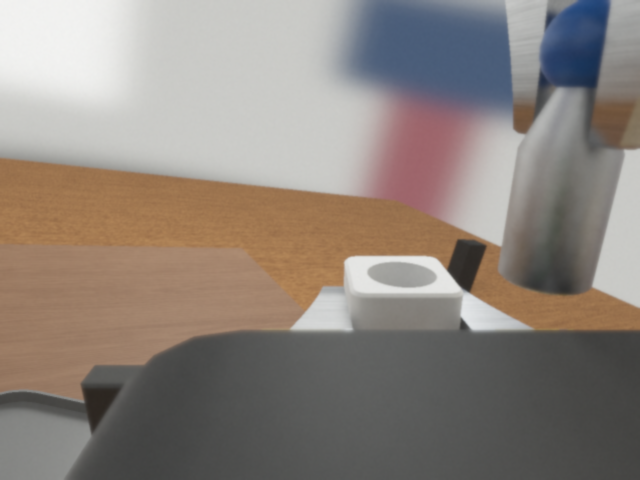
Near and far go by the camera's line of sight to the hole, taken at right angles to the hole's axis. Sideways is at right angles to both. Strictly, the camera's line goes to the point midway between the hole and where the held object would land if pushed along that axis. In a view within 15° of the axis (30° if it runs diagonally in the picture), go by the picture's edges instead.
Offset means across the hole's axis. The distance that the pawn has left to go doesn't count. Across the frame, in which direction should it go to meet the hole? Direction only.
left
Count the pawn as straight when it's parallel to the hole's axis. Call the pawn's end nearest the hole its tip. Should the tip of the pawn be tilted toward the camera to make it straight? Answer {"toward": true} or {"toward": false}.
{"toward": true}
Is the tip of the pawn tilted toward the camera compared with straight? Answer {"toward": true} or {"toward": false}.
{"toward": false}
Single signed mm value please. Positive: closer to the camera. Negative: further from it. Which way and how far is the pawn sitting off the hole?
18.1
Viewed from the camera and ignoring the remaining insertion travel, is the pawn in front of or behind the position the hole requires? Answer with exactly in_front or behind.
in_front
